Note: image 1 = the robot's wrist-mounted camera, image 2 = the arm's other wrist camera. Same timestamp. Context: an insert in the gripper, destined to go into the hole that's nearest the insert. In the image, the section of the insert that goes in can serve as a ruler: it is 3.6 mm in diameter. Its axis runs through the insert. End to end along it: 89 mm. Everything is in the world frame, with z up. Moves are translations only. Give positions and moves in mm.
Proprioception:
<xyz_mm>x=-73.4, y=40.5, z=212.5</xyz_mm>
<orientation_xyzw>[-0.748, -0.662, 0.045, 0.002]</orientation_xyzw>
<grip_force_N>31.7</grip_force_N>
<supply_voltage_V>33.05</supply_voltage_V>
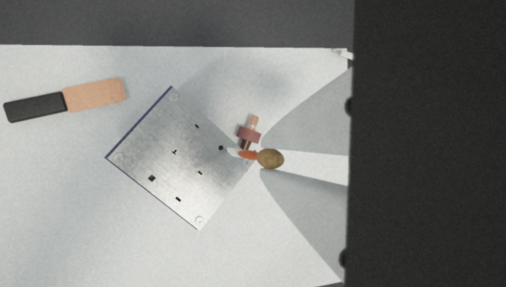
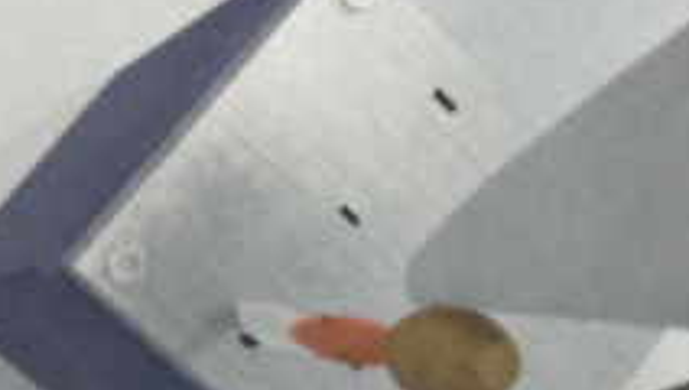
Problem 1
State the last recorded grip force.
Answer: 31.7 N
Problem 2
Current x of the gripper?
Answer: -73.4 mm
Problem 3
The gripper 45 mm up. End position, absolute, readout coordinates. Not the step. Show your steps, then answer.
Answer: Now at x=-73.4, y=40.5, z=212.5
Move by x=0.0, y=0.0, z=45.0
x: -73.4 + 0.0 = -73.4
y: 40.5 + 0.0 = 40.5
z: 212.5 + 45.0 = 257.5
=> x=-73.4, y=40.5, z=257.5
